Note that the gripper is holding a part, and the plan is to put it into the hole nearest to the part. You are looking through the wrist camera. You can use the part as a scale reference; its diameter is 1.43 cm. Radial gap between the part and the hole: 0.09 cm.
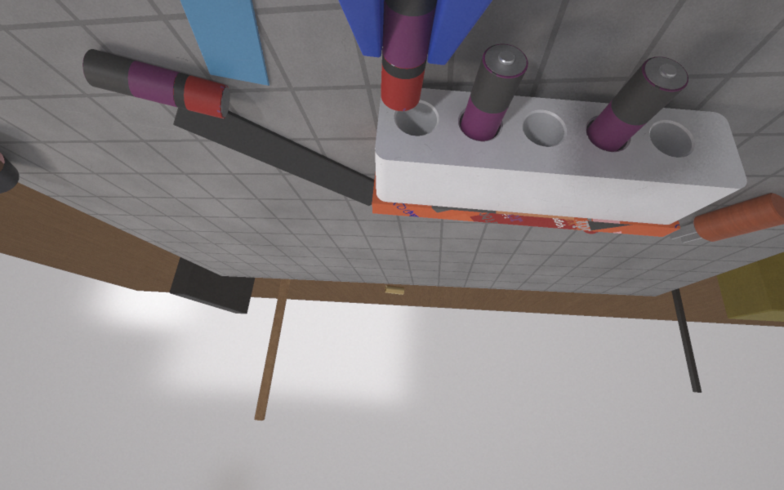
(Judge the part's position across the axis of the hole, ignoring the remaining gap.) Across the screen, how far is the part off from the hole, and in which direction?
7 mm to the left
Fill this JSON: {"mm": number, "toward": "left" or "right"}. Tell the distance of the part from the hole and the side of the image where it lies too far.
{"mm": 7, "toward": "left"}
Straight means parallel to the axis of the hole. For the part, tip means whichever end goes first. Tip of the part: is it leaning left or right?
Left.
